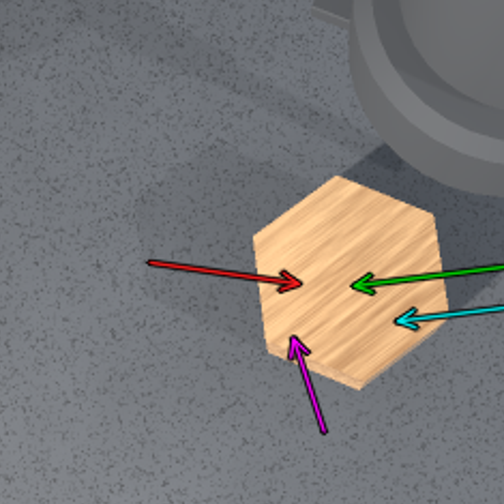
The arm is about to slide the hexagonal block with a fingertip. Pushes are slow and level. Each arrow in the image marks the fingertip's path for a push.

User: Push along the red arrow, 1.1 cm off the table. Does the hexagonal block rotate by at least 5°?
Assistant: No
